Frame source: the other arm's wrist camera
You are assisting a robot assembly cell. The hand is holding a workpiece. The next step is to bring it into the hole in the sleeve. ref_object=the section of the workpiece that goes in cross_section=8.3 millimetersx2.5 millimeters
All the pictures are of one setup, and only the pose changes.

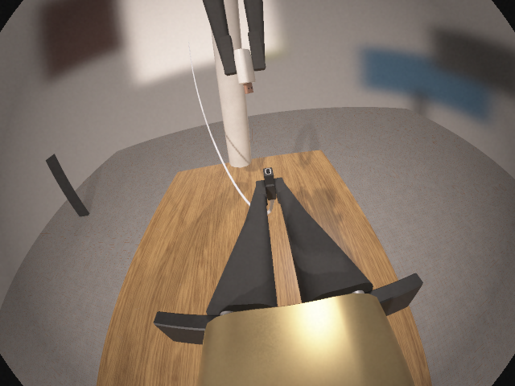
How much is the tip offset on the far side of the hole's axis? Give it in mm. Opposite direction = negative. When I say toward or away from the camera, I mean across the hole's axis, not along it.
-4
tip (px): [249, 93]
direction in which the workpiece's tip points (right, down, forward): [0.15, 0.83, 0.53]

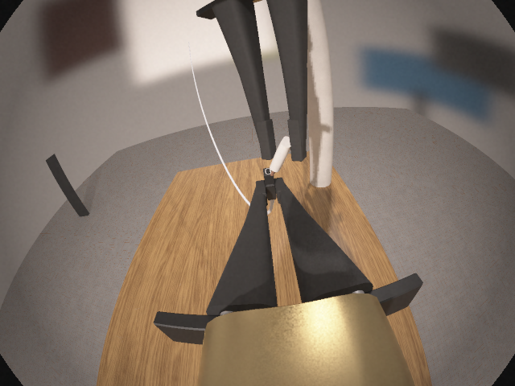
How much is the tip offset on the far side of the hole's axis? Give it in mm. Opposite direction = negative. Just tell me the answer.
-8
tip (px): [273, 172]
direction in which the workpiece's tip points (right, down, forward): [-0.23, 0.57, 0.79]

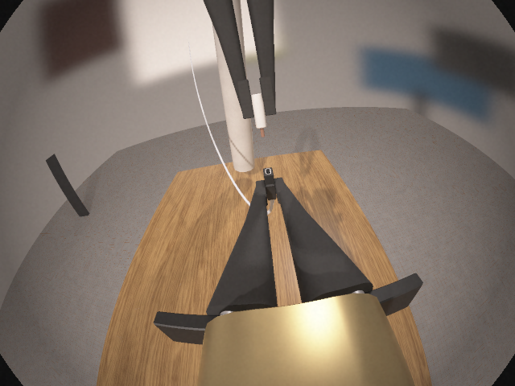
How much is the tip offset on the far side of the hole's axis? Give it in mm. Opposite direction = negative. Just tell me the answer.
0
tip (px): [262, 135]
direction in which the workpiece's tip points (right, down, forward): [0.15, 0.83, 0.54]

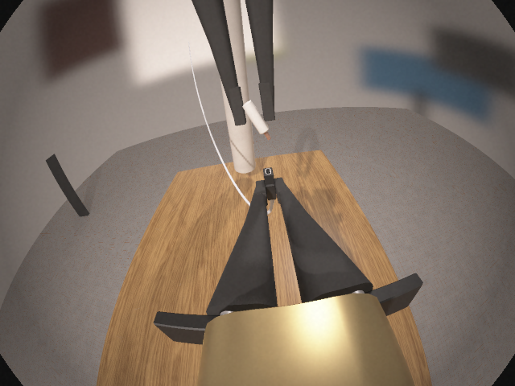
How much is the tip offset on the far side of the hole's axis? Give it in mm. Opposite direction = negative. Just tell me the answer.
0
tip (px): [269, 138]
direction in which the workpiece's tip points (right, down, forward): [0.52, 0.69, 0.51]

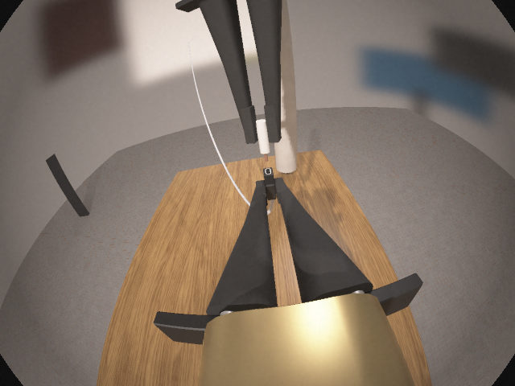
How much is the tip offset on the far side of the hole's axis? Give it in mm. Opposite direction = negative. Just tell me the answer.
0
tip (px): [266, 159]
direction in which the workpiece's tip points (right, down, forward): [0.15, 0.83, 0.53]

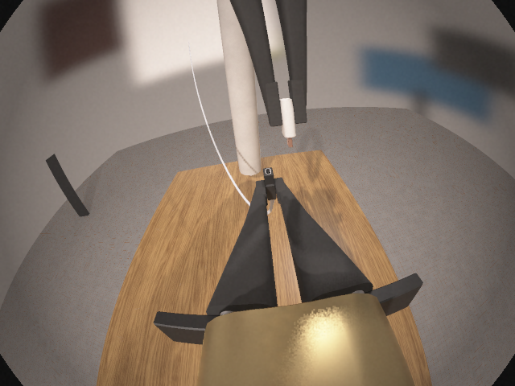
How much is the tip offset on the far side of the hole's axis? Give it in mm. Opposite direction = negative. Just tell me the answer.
-16
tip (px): [290, 145]
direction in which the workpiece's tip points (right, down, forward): [0.15, 0.83, 0.54]

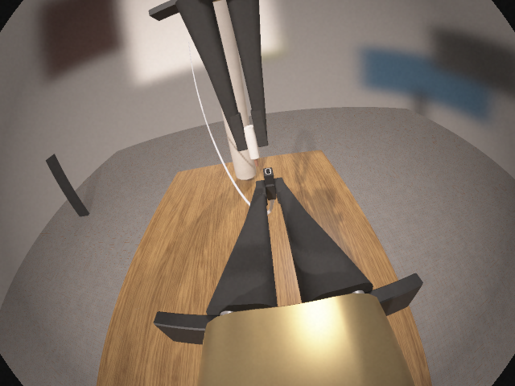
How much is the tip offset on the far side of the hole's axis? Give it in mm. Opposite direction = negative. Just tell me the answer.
0
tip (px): [257, 164]
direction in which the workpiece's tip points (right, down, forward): [0.20, 0.82, 0.54]

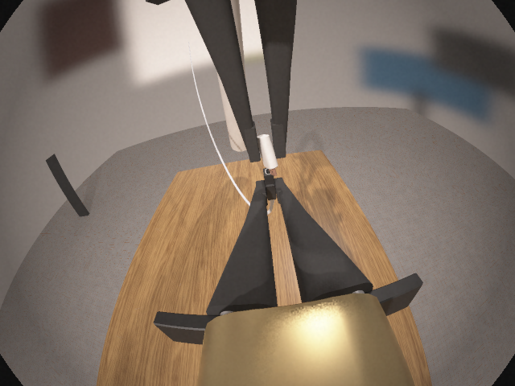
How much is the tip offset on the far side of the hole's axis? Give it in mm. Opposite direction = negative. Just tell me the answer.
-8
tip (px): [273, 174]
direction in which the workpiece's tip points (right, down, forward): [0.29, 0.84, 0.46]
